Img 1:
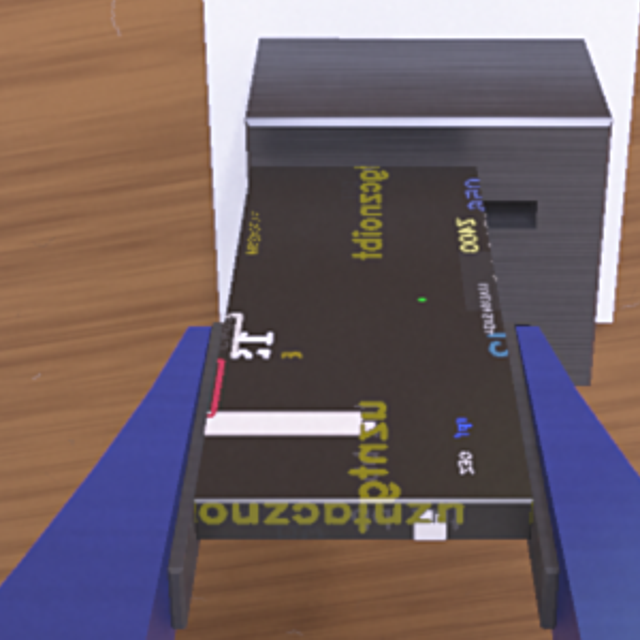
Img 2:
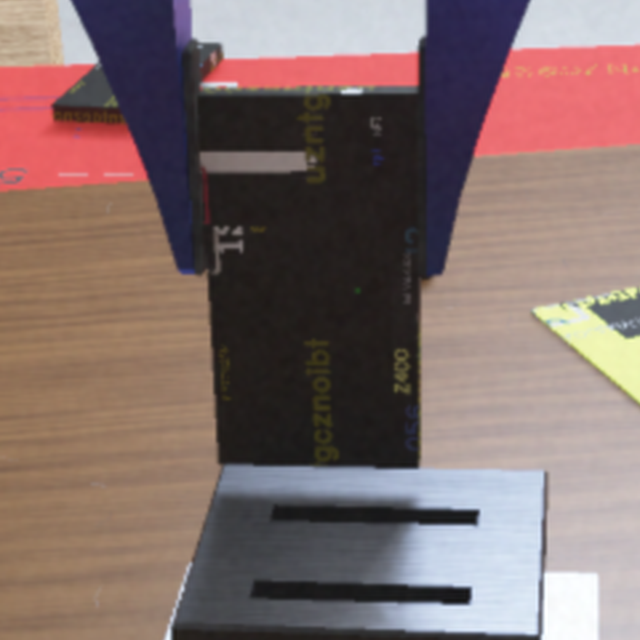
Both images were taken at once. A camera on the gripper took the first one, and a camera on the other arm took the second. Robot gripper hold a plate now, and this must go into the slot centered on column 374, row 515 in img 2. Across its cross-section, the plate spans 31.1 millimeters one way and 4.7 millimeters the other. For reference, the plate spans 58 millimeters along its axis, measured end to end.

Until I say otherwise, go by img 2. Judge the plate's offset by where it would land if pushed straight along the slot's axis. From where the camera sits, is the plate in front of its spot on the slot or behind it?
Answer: behind
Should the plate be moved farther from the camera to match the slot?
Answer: No
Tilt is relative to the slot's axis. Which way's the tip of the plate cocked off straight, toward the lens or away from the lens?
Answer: Toward
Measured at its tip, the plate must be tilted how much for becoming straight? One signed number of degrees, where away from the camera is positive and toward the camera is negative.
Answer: +3°
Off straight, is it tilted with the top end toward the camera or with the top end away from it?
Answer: Top away
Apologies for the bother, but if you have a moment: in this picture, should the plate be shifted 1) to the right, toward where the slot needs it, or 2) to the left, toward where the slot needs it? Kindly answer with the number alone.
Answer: 1
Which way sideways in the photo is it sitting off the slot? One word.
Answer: left
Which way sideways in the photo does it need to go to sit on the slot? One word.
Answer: right
